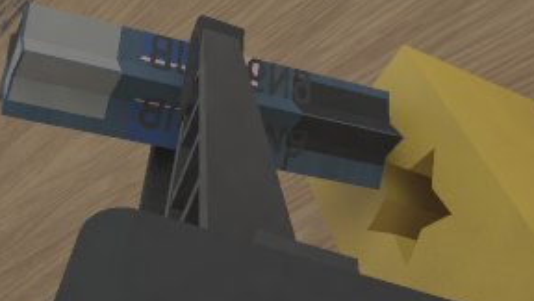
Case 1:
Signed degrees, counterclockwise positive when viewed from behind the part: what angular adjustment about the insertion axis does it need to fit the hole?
-8
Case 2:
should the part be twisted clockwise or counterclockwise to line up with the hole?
clockwise
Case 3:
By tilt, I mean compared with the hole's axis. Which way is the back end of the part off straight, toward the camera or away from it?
Away from the camera, by 9°.
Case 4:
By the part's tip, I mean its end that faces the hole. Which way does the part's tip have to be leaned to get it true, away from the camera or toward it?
Away
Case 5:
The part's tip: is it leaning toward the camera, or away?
toward
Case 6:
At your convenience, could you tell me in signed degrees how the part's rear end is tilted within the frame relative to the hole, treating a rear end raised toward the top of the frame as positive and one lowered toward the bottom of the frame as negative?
-6°
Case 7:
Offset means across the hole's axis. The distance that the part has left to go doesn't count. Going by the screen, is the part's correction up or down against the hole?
The correction is down on the screen.
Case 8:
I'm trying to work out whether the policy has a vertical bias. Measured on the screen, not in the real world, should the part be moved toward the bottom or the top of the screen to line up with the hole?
Bottom
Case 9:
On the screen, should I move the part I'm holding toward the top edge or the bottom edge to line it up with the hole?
bottom
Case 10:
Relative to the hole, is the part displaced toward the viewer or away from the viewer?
Away from the viewer
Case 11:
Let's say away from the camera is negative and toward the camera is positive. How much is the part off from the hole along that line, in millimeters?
-14.8 mm
